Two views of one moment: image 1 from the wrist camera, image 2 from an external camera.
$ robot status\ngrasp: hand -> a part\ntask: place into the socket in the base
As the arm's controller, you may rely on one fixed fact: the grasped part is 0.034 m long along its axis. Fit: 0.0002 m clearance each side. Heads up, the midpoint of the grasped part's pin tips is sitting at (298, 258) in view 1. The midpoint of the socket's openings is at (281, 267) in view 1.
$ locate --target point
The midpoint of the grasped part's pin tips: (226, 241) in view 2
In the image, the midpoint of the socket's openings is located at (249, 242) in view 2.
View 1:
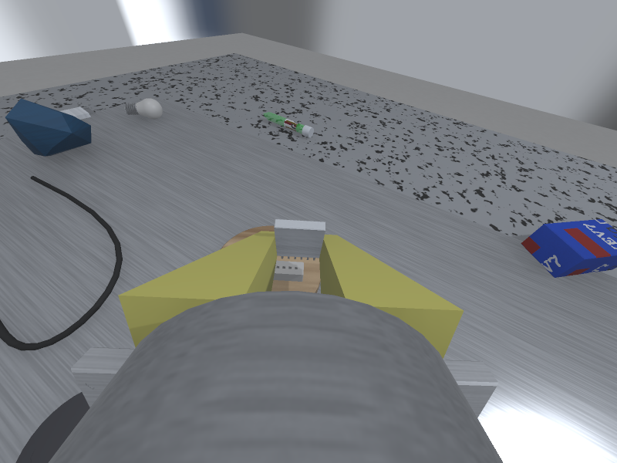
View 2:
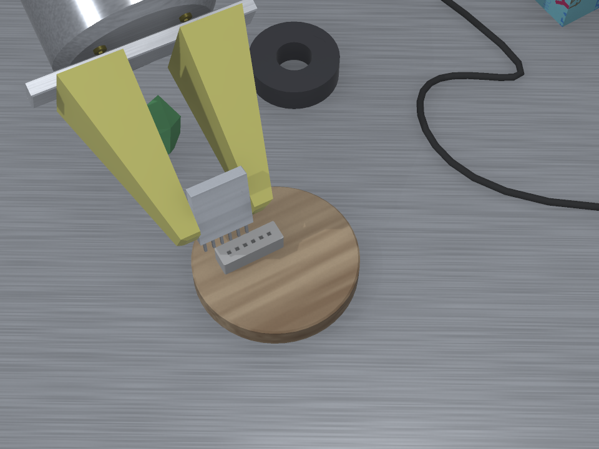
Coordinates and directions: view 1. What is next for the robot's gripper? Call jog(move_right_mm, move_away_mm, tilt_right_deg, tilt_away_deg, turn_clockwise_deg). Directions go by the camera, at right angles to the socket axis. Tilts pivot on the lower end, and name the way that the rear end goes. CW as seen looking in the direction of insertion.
jog(-9.4, 0.1, 2, 10, 0)
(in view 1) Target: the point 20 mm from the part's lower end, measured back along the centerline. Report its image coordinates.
(299, 240)
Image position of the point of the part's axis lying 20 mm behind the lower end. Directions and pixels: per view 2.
(220, 206)
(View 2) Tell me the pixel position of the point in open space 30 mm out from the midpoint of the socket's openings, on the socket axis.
(246, 201)
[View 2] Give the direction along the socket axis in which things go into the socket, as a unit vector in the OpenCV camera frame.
[0.00, 0.52, 0.85]
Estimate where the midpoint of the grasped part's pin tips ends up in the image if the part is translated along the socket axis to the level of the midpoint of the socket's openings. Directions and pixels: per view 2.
(227, 253)
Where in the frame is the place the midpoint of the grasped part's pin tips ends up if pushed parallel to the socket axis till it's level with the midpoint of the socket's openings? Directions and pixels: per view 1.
(297, 267)
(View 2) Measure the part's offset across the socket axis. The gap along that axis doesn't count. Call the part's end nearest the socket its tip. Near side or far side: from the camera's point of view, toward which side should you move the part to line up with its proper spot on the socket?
Far side
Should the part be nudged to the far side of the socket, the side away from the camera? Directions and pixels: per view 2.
Yes
